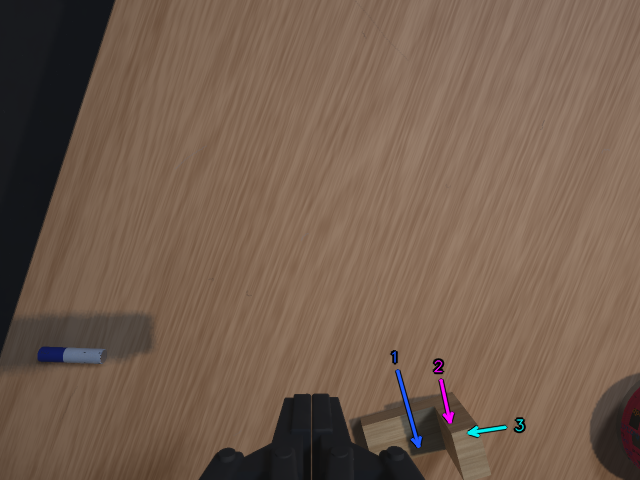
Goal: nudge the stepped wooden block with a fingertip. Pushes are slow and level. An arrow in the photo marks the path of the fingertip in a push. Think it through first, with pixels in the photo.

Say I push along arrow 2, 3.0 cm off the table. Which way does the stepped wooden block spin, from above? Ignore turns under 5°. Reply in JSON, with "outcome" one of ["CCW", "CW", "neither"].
Center of mass: (433, 433)
Path: (441, 380) to (450, 421)
Looking along the push, its line passes 1.1 cm left of the center of mass.
Pushing on the left turns it clockwise.
Answer: {"outcome": "CW"}
